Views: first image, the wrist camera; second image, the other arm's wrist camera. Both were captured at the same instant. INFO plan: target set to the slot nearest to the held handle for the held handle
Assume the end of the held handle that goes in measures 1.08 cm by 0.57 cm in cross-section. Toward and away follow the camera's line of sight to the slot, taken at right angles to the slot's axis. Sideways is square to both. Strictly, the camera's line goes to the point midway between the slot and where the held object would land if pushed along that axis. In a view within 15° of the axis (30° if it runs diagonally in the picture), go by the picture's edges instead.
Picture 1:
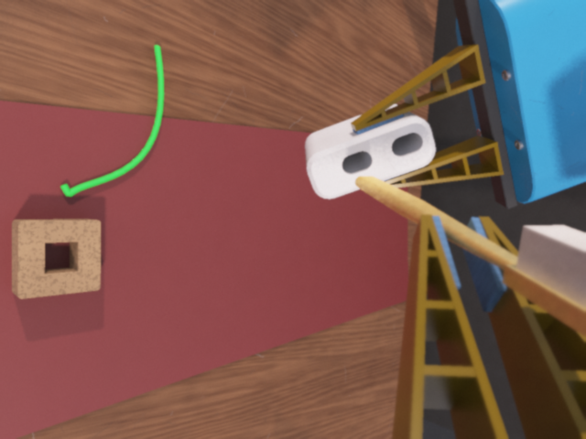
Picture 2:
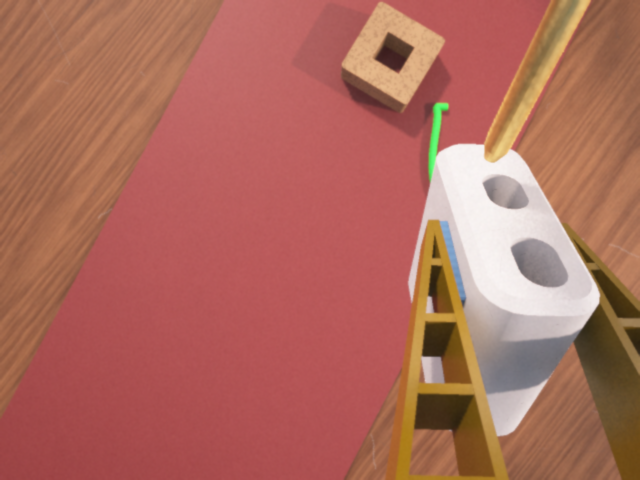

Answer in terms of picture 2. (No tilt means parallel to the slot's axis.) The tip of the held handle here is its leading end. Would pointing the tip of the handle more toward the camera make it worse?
No

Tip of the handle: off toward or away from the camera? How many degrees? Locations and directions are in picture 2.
Away, 8°

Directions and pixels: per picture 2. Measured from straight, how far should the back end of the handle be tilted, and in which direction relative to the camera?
8°, away from the camera

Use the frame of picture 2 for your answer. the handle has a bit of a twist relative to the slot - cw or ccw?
cw

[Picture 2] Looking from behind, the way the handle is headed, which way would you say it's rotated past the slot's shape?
Clockwise.

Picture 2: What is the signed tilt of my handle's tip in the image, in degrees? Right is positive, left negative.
-8°

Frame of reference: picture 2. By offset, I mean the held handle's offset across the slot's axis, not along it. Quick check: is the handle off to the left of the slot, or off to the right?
It's off to the left.
